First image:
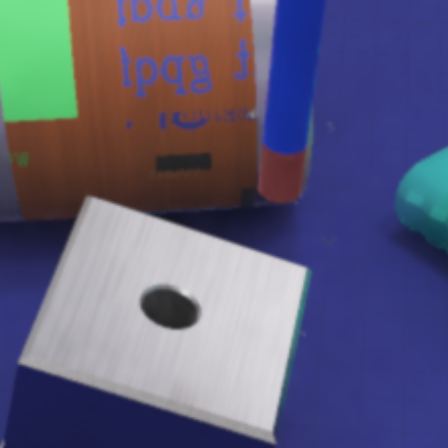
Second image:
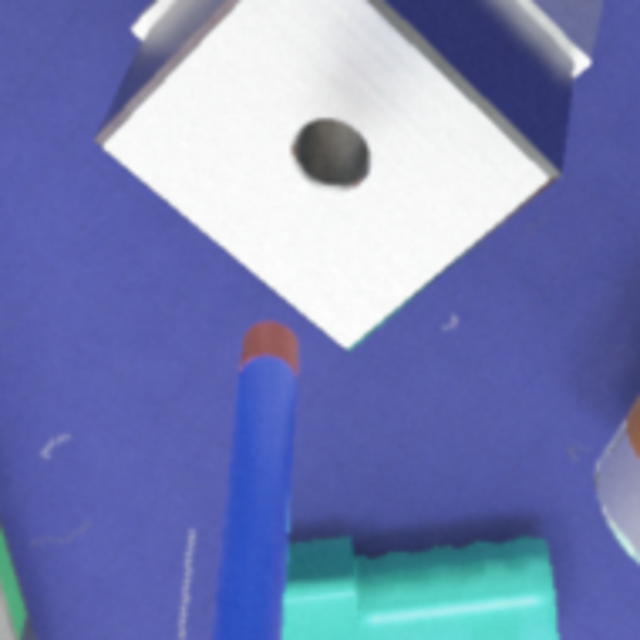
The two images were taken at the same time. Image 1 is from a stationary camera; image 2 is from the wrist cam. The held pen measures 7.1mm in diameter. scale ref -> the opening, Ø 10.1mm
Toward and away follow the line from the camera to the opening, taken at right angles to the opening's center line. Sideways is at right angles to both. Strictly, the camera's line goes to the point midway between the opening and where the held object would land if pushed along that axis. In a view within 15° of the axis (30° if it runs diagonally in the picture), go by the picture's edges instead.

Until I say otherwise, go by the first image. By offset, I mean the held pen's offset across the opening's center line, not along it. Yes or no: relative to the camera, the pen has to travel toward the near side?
Yes
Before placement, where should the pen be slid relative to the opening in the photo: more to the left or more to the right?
It should be slid more to the left.
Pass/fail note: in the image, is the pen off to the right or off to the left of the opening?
Off to the right
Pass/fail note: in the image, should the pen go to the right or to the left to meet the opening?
To the left
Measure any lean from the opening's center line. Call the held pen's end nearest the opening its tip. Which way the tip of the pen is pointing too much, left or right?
It points too much to the right.
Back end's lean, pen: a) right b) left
b
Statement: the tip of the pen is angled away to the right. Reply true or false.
true
